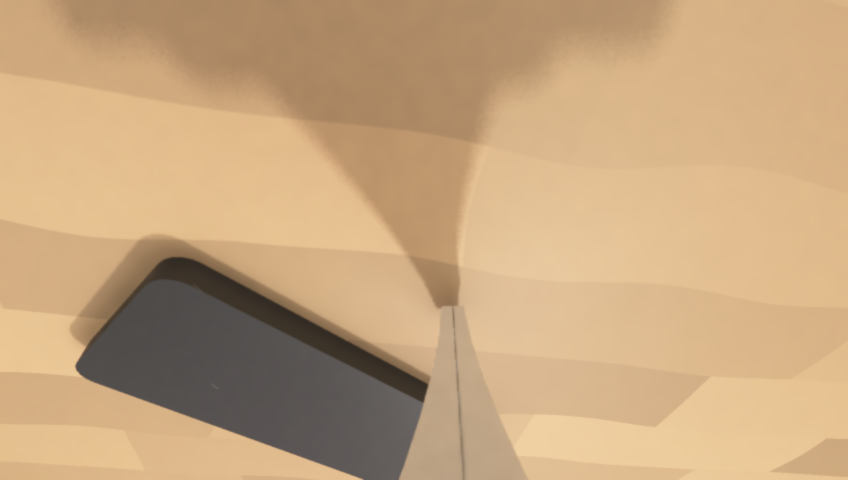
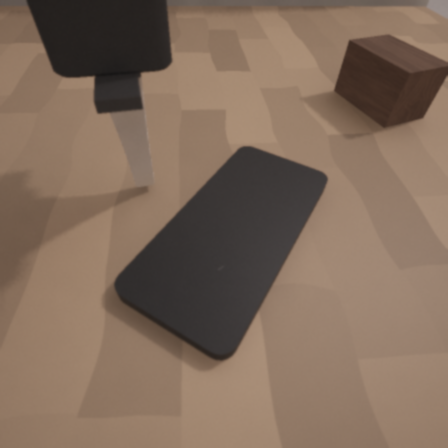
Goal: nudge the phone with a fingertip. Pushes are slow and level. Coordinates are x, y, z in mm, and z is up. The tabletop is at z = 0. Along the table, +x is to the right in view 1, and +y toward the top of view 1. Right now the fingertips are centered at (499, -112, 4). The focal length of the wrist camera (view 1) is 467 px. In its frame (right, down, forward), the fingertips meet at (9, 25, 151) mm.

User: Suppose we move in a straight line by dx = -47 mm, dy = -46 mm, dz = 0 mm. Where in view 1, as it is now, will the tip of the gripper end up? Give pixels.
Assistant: (327, 391)

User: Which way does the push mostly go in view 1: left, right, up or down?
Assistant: left

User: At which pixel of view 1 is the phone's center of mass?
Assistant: (310, 400)

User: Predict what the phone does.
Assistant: It slides along with almost no turn.
